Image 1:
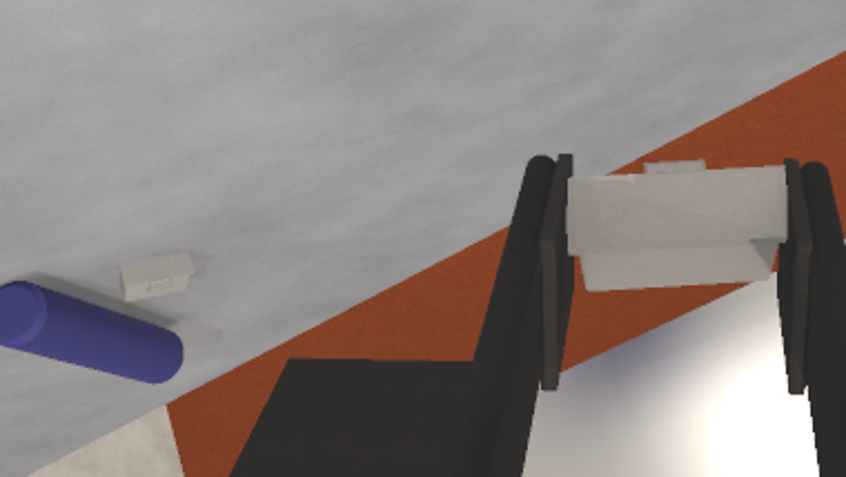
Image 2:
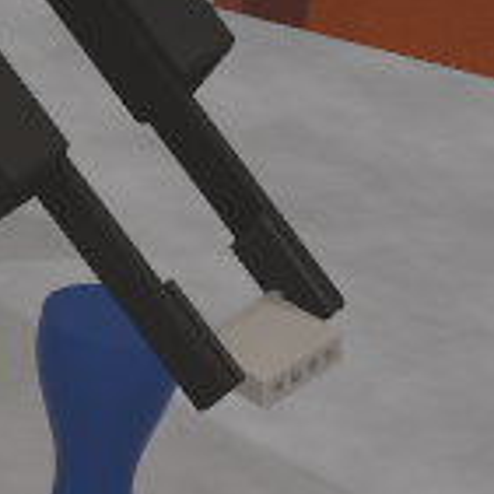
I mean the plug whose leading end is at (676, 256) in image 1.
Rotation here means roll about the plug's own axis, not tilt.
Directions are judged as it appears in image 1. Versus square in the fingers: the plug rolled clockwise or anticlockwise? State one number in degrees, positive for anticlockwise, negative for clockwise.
5
